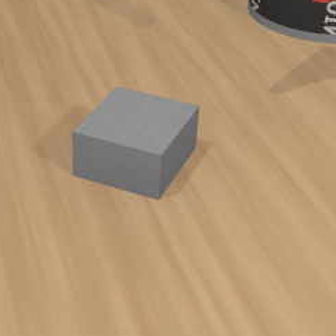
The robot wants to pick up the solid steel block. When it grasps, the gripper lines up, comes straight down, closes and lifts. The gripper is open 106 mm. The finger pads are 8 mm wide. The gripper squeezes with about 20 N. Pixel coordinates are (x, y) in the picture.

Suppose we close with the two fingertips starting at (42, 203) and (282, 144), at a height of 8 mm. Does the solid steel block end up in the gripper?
No.
